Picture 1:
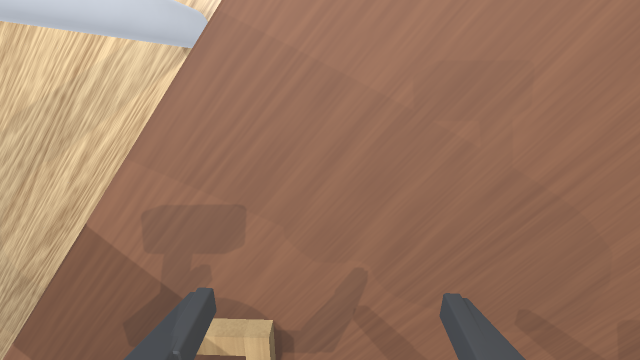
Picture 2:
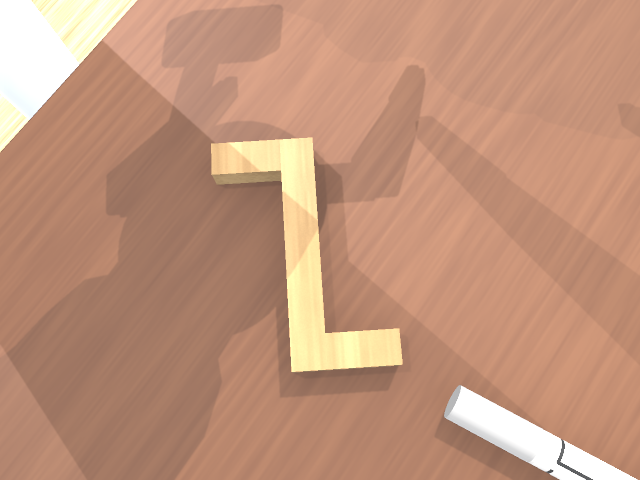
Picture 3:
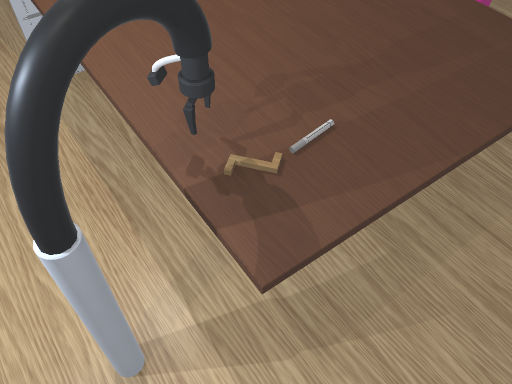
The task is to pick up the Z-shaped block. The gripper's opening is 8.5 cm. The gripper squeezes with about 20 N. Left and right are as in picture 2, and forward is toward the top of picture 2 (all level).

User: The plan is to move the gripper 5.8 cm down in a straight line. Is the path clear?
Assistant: Yes.
